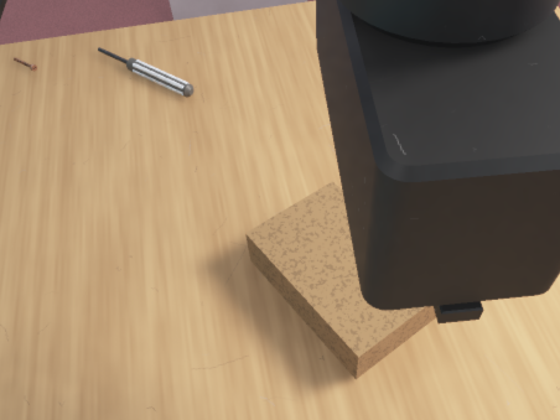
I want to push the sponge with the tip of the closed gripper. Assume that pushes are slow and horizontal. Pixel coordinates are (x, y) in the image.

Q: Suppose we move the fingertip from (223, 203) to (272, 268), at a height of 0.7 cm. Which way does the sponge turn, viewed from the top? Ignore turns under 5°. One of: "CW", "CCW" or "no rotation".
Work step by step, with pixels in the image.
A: In the image, it goes mostly down.
The center of mass is at (343, 273). Projected to the push's height, it's at (343, 280).
The push's line passes left of the center of mass.
Pushing down, left of the center of mass, turns it counterclockwise.
Answer: CCW
